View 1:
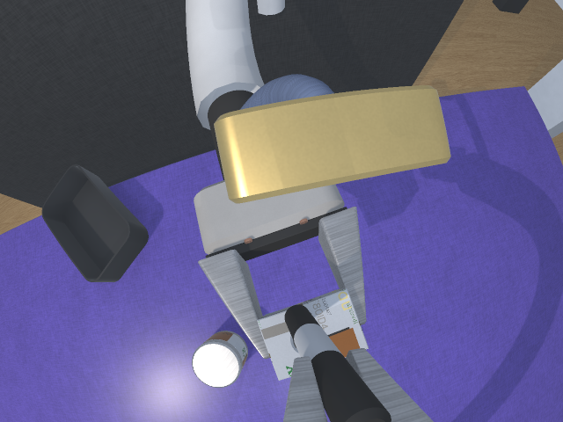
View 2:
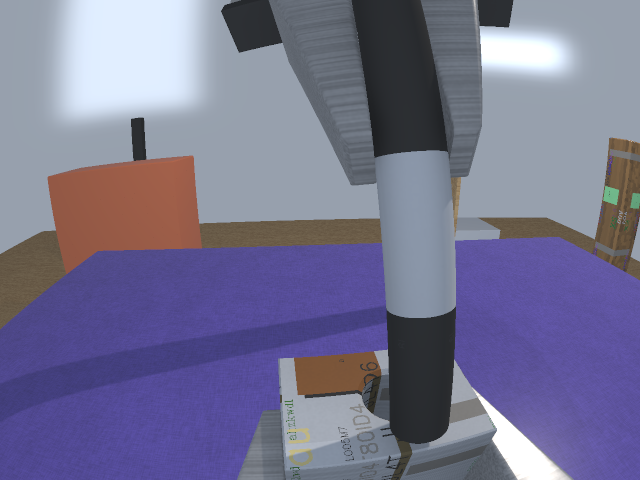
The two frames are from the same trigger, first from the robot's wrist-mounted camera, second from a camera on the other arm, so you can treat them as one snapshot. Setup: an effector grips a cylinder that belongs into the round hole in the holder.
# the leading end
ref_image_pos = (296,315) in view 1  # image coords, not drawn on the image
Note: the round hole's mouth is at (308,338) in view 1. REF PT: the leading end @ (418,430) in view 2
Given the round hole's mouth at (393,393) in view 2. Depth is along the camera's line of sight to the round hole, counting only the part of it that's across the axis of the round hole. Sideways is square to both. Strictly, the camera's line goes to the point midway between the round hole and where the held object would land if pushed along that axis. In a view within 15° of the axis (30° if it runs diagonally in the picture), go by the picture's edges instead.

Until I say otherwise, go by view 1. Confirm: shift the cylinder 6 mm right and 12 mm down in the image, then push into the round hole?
Not yet. Tilt the cylinder's back end 10° left and 14° up in the image, pivoting on its leading end. Then make that move, and slide it straight in.
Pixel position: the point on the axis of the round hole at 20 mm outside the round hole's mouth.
(309,345)
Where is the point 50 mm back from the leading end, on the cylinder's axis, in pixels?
(322,359)
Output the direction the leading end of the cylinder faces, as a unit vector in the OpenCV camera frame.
[-0.13, 0.04, 0.99]
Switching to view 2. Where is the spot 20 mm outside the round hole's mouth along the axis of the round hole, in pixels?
(408,331)
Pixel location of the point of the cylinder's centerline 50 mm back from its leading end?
(414,190)
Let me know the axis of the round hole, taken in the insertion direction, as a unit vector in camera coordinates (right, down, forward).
[-0.02, 0.92, 0.40]
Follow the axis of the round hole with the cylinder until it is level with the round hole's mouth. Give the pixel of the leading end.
(416,435)
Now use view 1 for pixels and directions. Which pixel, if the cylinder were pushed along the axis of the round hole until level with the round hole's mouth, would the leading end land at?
(296,315)
